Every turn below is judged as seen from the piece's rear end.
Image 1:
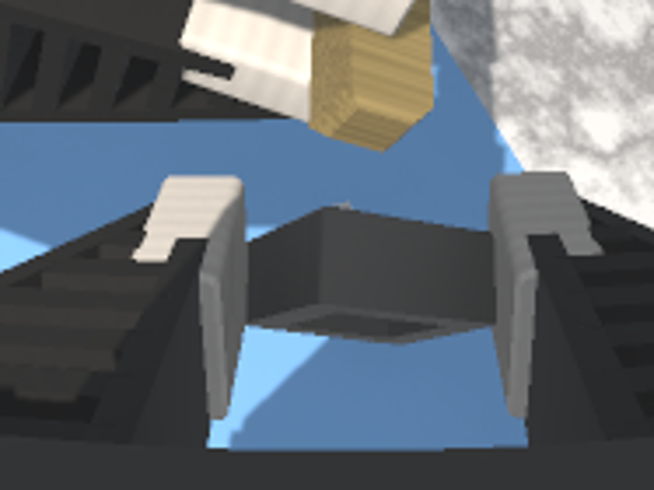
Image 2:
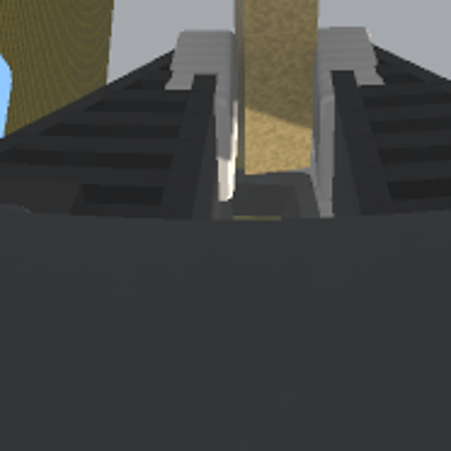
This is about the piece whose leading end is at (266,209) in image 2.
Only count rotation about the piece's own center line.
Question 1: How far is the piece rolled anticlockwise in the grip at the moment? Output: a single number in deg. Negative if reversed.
-28
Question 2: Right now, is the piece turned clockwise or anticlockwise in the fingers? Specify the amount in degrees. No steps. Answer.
28 degrees clockwise
